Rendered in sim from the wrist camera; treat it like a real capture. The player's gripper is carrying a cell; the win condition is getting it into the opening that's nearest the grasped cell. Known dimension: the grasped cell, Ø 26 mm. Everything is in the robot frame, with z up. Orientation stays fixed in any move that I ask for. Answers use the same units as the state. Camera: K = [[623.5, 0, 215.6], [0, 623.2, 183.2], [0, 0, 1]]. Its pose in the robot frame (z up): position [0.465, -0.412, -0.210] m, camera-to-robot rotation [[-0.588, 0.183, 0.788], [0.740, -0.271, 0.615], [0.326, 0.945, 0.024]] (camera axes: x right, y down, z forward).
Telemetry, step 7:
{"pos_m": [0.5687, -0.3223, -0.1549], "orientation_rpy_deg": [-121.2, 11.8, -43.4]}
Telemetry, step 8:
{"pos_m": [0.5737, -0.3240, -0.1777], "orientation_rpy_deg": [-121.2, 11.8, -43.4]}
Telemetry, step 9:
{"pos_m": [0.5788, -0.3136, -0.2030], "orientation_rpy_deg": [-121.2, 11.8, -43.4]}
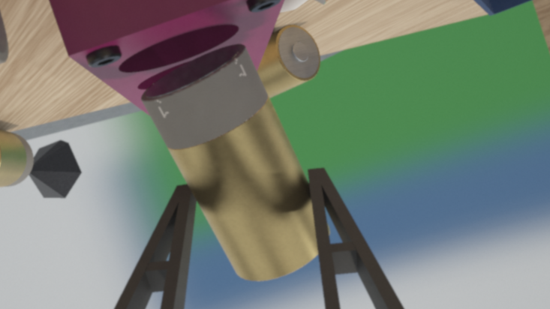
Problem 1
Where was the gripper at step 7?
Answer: [0.5687, -0.3223, -0.1549]
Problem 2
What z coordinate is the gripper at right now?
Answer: -0.2030 m
